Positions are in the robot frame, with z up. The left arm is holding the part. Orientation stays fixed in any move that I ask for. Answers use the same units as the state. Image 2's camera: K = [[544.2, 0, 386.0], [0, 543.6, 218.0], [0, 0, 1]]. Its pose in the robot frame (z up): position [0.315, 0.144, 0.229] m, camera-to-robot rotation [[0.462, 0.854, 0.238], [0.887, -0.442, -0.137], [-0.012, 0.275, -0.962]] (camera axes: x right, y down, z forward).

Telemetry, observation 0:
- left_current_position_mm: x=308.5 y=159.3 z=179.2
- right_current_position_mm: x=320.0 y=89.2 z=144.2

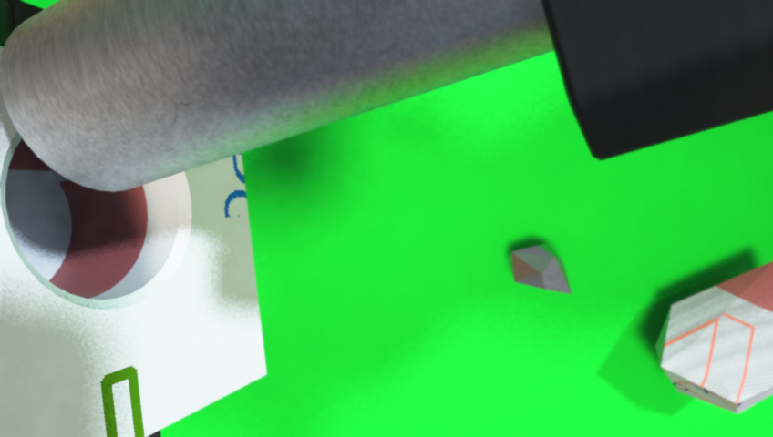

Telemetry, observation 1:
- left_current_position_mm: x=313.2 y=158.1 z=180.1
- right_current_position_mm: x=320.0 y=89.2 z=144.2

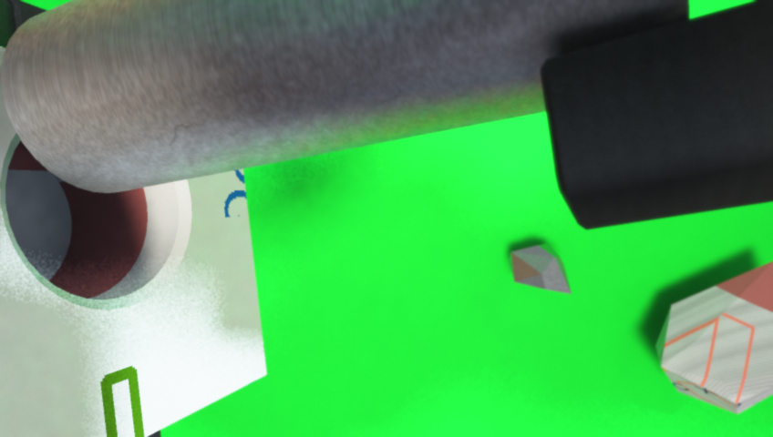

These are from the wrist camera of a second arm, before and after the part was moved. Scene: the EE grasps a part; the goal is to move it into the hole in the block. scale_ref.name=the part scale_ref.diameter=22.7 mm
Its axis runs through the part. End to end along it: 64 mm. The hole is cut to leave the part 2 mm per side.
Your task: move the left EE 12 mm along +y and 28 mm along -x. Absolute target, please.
x=285.2 y=170.1 z=180.1

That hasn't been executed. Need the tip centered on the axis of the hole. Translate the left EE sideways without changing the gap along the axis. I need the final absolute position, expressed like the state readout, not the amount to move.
x=325.8 y=155.3 z=178.8

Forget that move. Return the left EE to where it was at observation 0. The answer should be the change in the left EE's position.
x=-4.7 y=1.2 z=-0.9
